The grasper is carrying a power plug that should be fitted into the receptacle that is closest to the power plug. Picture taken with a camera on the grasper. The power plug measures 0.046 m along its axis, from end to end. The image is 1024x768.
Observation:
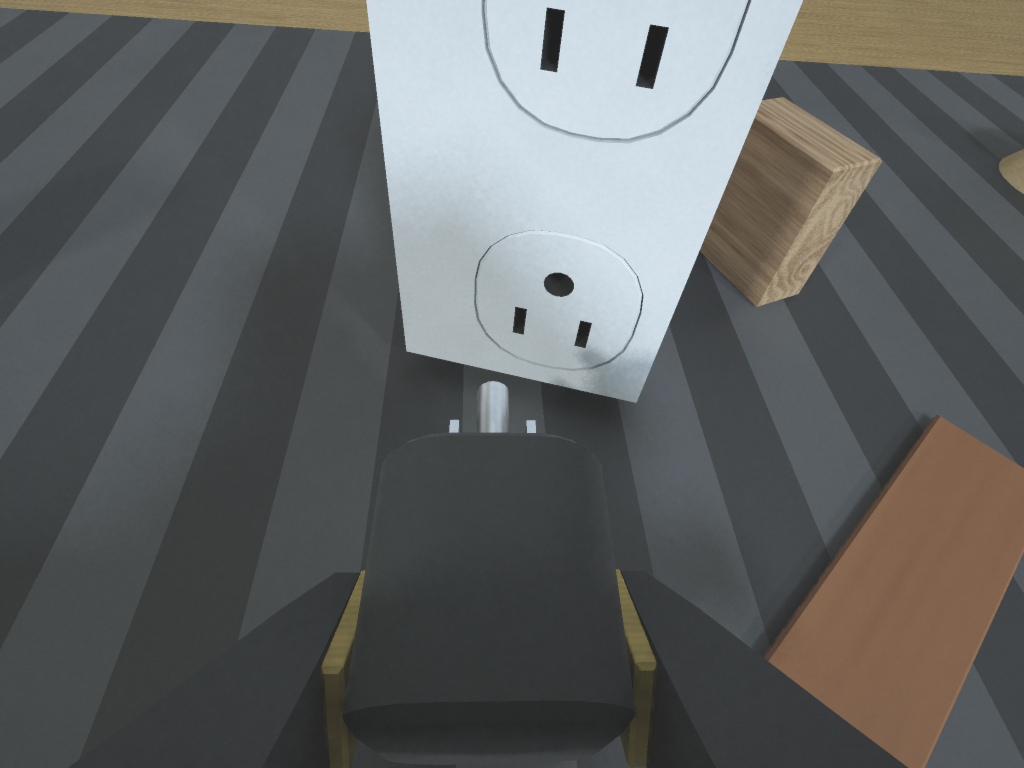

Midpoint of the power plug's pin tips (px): (492, 411)
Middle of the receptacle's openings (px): (554, 308)
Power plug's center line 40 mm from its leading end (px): (490, 687)
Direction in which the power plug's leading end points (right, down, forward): [-0.02, -0.77, 0.64]
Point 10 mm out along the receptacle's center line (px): (544, 346)
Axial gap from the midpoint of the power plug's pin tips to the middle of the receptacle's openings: 25 mm
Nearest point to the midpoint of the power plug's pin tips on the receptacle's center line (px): (527, 410)
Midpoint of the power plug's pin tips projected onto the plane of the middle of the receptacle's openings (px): (524, 311)
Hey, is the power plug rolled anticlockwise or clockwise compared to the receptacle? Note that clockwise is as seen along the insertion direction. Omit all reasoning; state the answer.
Anticlockwise
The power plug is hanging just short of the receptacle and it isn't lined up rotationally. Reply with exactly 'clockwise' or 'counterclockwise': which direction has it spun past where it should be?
counterclockwise
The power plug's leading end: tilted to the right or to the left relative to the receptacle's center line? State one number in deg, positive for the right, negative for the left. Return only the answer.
-14
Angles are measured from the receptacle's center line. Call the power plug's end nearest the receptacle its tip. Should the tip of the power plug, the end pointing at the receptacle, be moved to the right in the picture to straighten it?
Yes
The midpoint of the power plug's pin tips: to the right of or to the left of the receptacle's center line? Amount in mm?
Left, 5 mm
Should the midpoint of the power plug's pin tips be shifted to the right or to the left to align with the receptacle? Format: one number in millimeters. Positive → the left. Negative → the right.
-5
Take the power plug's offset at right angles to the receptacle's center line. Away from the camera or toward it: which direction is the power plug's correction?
Toward the camera.
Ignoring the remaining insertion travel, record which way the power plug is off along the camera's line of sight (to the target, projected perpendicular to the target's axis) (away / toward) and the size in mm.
Away, 3 mm
